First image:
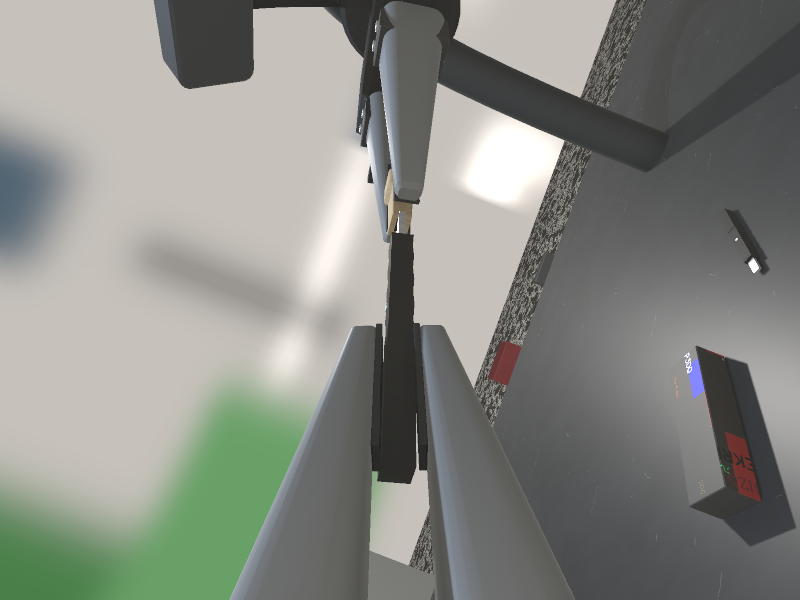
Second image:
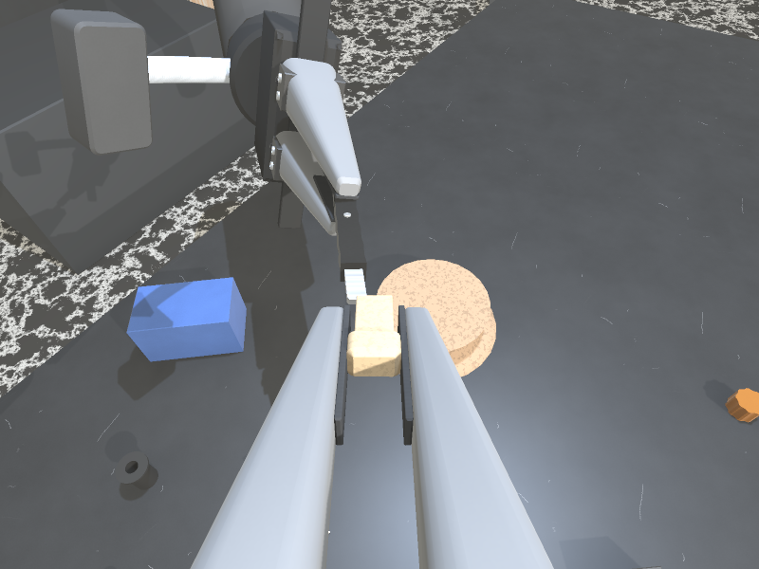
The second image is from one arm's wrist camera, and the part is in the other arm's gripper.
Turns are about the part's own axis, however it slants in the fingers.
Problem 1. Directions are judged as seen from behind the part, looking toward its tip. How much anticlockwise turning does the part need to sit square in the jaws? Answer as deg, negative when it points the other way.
9

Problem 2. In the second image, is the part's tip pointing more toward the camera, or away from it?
toward

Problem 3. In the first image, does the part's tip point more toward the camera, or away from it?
away

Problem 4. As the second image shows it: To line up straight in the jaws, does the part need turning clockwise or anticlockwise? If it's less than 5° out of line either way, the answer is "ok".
clockwise
